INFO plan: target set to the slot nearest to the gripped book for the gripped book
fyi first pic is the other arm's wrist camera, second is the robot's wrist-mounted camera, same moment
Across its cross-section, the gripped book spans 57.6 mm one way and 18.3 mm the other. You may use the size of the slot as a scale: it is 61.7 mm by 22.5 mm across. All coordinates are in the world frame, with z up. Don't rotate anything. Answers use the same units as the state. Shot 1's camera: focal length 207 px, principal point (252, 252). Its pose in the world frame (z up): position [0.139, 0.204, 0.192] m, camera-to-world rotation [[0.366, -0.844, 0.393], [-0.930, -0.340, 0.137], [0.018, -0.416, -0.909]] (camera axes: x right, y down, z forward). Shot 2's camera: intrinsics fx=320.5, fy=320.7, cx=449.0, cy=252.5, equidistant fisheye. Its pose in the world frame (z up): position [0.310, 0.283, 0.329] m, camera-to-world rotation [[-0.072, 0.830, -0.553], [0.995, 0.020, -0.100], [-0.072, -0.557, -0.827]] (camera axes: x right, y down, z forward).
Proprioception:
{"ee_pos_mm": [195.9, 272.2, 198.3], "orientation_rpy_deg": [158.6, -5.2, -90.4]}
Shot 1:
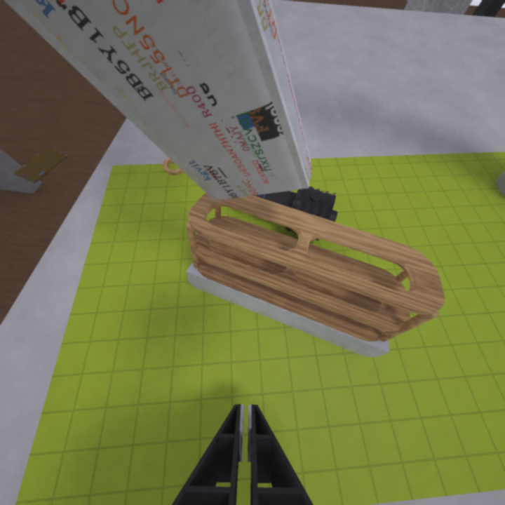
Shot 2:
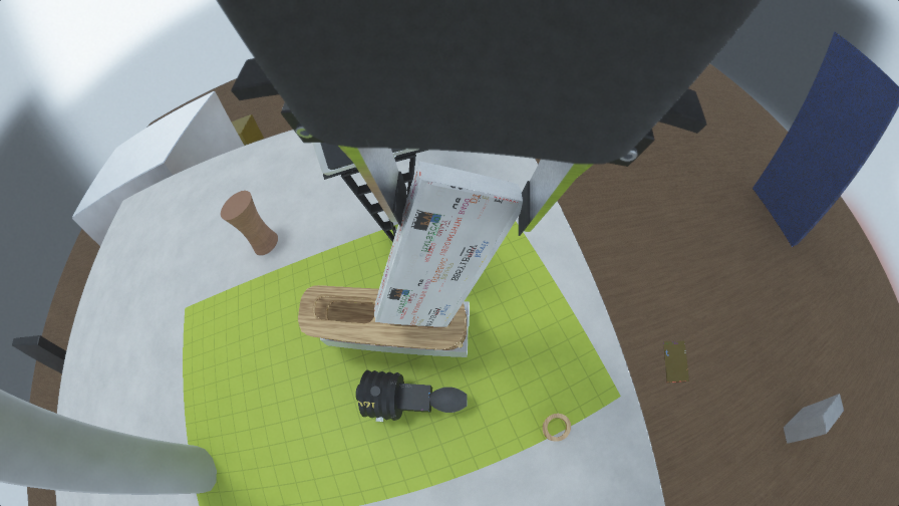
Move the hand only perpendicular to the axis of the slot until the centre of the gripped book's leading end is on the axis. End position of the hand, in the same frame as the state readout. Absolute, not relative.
[191.2, 270.8, 199.6]
